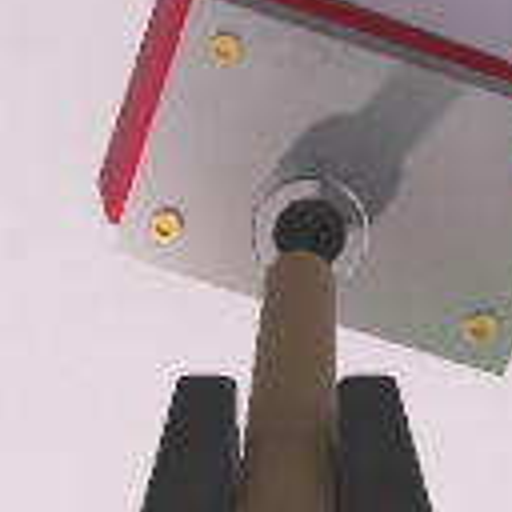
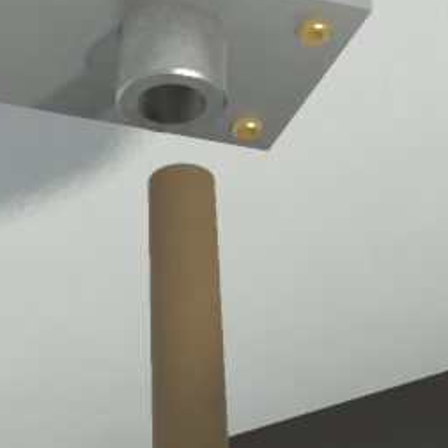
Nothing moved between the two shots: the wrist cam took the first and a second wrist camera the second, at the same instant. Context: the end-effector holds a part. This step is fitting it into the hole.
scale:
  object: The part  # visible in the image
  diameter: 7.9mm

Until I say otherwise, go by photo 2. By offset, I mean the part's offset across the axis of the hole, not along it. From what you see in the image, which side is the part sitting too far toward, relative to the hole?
The right
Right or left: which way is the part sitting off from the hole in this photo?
right
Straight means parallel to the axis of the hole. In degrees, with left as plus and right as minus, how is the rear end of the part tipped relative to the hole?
-2°
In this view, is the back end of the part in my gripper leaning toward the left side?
No
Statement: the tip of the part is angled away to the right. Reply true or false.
false
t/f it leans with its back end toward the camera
true
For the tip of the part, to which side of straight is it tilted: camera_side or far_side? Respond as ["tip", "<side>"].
["tip", "far_side"]
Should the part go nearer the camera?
No
